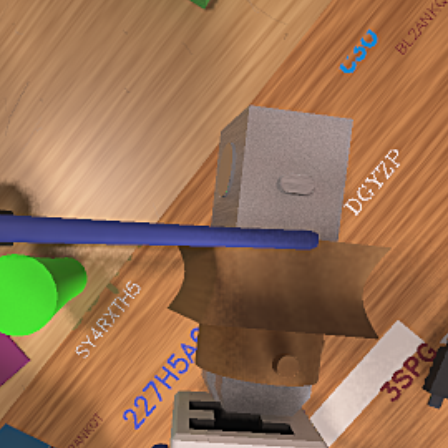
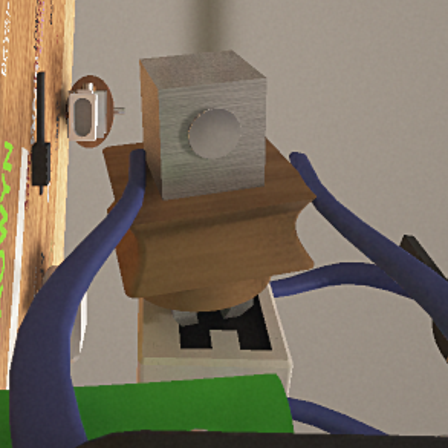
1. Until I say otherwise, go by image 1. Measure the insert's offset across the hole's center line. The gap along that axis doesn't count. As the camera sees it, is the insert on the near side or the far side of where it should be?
the far side

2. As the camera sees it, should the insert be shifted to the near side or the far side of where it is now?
the near side

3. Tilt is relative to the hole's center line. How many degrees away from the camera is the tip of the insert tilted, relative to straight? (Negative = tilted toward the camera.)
-4°

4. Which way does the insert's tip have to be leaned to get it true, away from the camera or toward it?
Away

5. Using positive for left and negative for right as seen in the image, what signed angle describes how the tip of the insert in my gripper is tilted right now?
3°

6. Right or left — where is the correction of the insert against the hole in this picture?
Left
